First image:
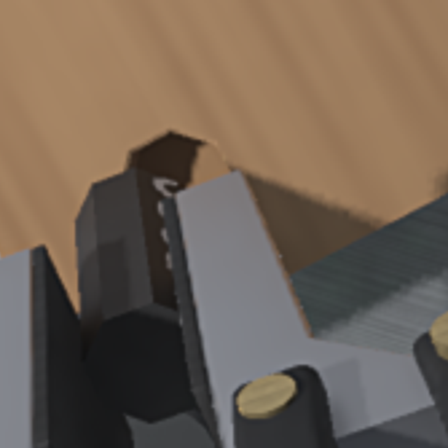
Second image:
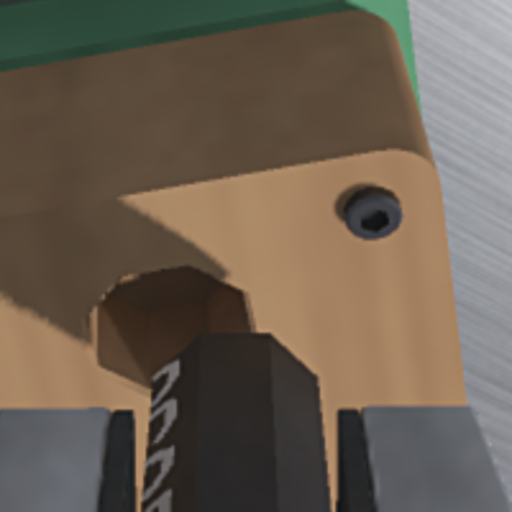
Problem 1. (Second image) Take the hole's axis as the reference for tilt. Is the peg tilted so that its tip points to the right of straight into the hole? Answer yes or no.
yes
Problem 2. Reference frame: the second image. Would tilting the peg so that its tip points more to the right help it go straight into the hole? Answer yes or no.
no
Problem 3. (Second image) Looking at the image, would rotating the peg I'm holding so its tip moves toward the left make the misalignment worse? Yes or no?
No
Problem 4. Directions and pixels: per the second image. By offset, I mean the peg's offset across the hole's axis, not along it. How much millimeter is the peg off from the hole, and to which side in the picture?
4.5 mm to the right
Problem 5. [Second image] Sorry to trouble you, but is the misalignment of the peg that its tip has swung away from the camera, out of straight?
Yes
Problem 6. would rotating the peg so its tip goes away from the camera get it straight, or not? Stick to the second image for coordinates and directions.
no
